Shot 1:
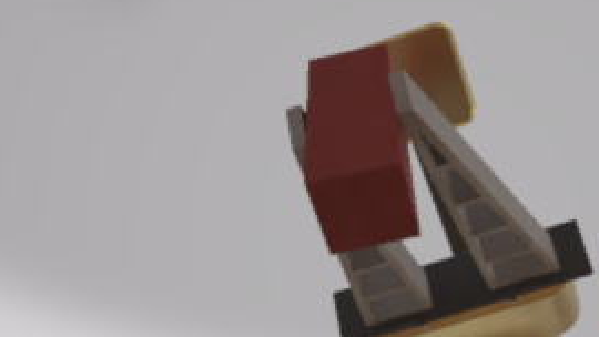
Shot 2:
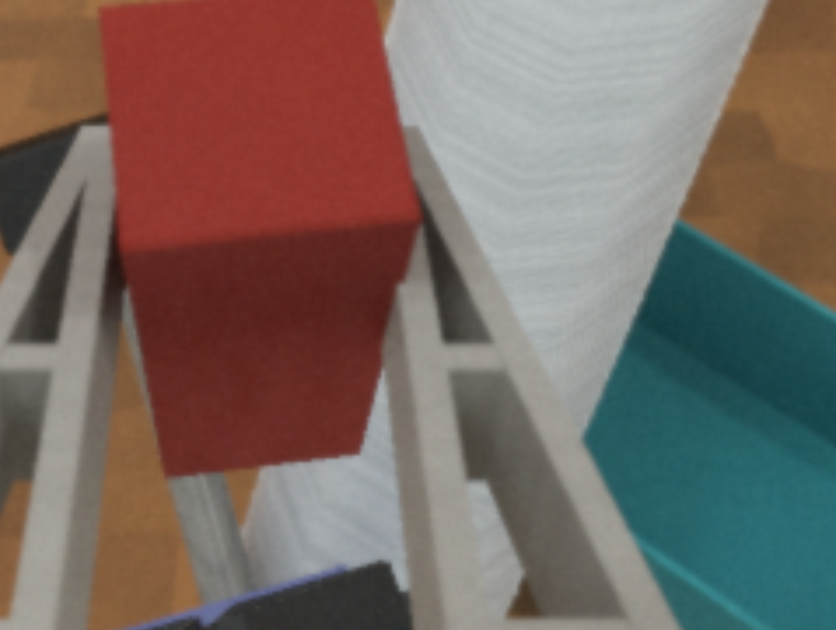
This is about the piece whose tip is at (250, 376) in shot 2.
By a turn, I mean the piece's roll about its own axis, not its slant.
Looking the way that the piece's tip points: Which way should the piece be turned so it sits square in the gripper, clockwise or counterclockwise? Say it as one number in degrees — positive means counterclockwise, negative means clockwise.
-7
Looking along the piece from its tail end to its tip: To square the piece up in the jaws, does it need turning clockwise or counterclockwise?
Clockwise
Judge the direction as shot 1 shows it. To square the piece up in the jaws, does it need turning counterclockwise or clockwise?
Counterclockwise
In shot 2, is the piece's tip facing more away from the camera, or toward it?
Away
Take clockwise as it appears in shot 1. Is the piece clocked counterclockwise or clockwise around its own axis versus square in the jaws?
Clockwise
